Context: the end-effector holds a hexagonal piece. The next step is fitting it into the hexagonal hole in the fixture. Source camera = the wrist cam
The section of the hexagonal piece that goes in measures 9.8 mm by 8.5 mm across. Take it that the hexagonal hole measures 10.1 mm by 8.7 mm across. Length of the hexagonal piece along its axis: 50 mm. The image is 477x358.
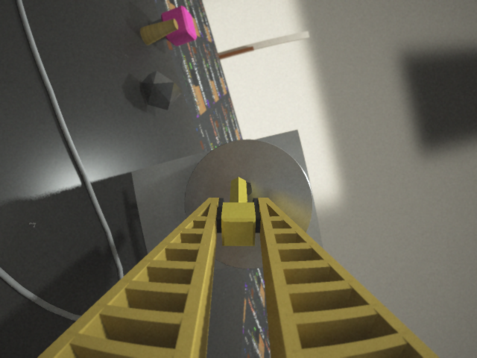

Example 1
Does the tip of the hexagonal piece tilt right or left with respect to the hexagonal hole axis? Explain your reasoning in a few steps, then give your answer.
Tip at (238, 184)
30 mm back along its center line: (238, 210)
If it were straight, that would be at (226, 184)
The difference has a component of 10.8 px right
At about 2.12 px/mm, that's 10.8 / 2.12 = 5.1 mm
Its tail end leans asin(5.1 / 30) = 10° that way, so its tip points left
Answer: left

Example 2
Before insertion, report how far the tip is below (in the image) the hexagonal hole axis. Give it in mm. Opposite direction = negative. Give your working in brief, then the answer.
Tip at (238, 184), hexagonal hole at (243, 189)
Gap along the axis ≈ 8.4 mm
Pushed straight in, it lands at (241, 184)
Its miss has a component of 4.5 px toward the top of the picture
Scale that way ≈ 1.68 px/mm
Offset = 4.5 / 1.68 = 2.7 mm
Answer: -2.7

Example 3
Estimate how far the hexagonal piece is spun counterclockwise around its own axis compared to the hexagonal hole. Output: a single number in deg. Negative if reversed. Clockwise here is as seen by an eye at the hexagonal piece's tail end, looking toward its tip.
-14

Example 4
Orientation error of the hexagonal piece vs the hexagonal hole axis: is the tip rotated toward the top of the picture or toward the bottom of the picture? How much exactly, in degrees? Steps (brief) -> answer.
Tip at (238, 184)
30 mm back along its center line: (238, 210)
If it were straight, that would be at (226, 184)
The difference has a component of 26.5 px toward the bottom of the picture
At about 2.16 px/mm, that's 26.5 / 2.16 = 12.3 mm
Its tail end leans asin(12.3 / 30) = 24° that way, so its tip points toward the top of the picture
Answer: 24° up

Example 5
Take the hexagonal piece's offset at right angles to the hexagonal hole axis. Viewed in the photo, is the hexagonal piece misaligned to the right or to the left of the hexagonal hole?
Left

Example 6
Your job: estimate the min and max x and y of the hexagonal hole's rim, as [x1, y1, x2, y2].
[236, 181, 251, 197]

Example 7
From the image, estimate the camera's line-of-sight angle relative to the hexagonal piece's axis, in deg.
24

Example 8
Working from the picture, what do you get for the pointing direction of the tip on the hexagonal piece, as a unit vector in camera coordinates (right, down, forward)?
[0.00, -0.38, 0.92]

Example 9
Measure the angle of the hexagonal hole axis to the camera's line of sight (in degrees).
10
